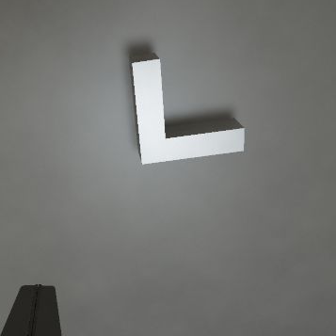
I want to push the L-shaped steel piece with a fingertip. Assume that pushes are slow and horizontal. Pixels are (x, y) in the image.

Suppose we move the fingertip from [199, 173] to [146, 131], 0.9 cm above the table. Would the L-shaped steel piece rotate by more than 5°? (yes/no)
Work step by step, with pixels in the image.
In the image, it goes mostly left.
The center of mass is at [170, 122].
The push's line passes below the center of mass.
Pushing left, below the center of mass, turns it clockwise.
Answer: yes
